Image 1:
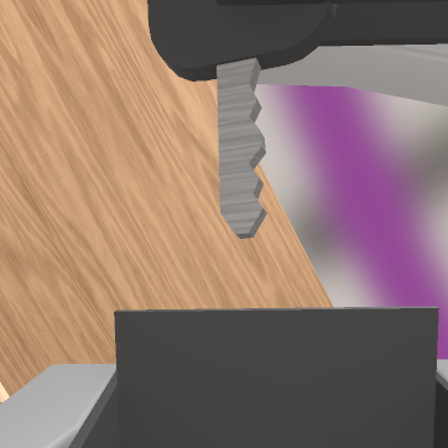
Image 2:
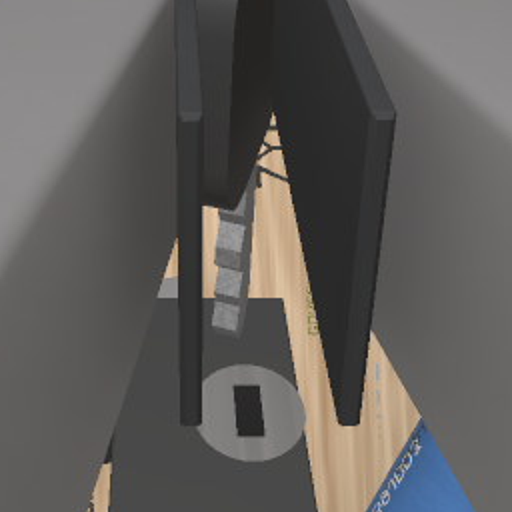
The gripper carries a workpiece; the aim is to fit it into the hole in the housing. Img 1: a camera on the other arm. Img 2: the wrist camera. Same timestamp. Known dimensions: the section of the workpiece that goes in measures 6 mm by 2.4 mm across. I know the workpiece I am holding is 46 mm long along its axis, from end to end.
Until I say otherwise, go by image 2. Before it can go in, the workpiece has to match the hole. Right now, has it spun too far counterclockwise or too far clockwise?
clockwise
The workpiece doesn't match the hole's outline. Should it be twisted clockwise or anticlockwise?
anticlockwise
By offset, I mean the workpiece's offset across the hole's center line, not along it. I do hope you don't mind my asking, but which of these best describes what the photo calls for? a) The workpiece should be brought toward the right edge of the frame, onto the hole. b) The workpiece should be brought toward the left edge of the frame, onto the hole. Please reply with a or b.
a
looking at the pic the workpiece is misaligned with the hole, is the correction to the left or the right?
to the right
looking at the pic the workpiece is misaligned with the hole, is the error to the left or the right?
to the left
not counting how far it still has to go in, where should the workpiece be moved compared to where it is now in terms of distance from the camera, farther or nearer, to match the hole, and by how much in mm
nearer, 0.7 mm
